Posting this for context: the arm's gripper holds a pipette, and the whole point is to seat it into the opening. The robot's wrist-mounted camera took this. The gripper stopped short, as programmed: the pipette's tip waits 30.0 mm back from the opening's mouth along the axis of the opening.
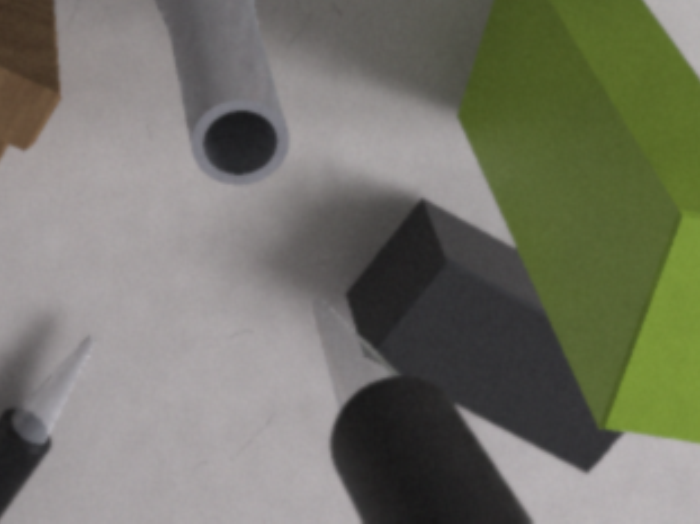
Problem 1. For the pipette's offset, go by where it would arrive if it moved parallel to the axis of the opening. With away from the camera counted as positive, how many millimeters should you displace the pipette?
-1.0 mm

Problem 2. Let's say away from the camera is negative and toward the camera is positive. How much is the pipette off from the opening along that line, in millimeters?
-1.0 mm

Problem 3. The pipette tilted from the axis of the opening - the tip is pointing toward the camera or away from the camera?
Away

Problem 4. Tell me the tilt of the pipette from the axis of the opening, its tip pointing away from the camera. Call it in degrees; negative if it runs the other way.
10

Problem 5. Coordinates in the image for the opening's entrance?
(240, 142)

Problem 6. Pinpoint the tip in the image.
(318, 306)

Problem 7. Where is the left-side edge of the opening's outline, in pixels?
(203, 151)

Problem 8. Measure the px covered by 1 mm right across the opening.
8.7

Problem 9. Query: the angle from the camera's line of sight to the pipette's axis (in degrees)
29°

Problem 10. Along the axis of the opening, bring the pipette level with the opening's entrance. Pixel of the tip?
(274, 142)
